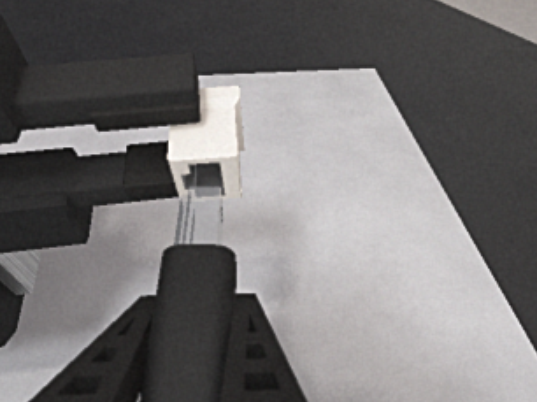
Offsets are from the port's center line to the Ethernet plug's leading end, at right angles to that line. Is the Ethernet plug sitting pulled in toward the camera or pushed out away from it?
Pulled in toward the camera, 1.6 mm.
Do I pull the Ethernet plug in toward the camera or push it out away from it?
Push it out away from the camera, 1.6 mm.
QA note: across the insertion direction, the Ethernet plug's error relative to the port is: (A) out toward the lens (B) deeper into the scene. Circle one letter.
A
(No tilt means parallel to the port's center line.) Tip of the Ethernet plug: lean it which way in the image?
Left
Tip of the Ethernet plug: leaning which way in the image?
Right
